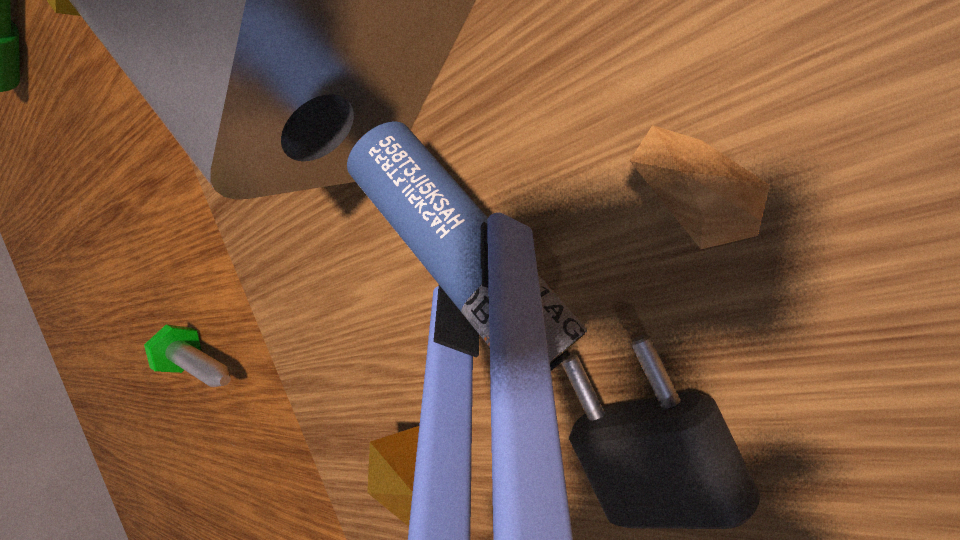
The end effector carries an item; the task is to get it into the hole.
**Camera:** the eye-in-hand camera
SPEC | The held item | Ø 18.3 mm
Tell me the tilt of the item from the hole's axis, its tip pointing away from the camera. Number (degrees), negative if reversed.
1
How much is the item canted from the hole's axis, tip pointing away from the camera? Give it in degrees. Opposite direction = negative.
1
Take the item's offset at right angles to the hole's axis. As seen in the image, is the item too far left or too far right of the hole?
Too far right
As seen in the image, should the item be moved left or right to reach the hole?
Left
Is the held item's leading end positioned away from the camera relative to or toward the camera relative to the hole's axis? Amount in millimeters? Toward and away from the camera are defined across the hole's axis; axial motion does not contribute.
away, 9.0 mm
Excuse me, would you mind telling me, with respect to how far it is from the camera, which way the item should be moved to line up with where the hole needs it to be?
Nearer the camera
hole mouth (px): (319, 129)
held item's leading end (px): (378, 150)
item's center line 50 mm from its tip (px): (509, 305)
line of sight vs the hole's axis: 52°
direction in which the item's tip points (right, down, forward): [-0.63, -0.74, 0.24]
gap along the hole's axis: 8.7 mm
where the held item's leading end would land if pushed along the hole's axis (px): (357, 127)
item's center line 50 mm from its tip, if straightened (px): (515, 300)
